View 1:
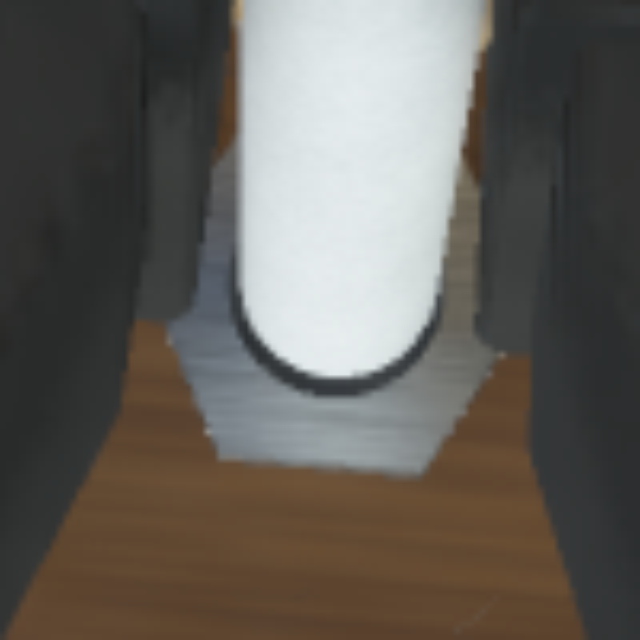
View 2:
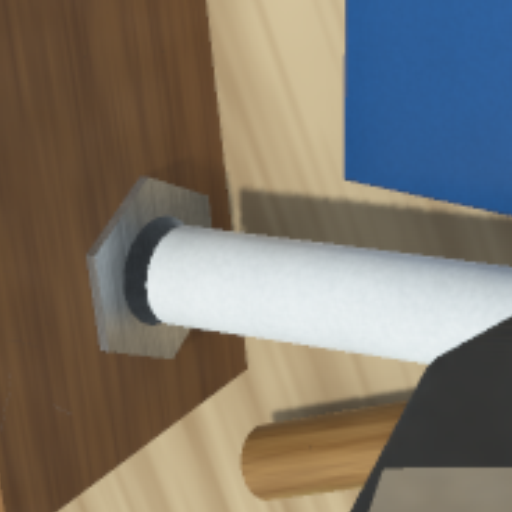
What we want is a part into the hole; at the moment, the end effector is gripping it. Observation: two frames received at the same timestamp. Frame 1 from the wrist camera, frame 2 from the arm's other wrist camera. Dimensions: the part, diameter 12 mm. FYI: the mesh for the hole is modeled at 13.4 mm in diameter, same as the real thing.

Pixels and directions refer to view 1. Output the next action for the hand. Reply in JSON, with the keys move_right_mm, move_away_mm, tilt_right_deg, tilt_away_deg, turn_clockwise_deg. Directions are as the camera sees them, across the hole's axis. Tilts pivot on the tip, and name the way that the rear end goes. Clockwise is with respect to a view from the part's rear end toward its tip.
{"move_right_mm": -0.1, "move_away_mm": 0.3, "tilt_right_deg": 0, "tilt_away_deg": 0, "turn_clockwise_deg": 0}
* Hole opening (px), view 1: [337, 284]
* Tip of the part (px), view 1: [339, 274]
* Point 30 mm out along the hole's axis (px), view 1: [352, 113]
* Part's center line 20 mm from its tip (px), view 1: [349, 163]
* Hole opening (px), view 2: [160, 270]
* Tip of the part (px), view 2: [179, 274]
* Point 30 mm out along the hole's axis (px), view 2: [376, 300]
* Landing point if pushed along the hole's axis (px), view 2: [159, 271]
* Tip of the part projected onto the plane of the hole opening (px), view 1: [338, 289]
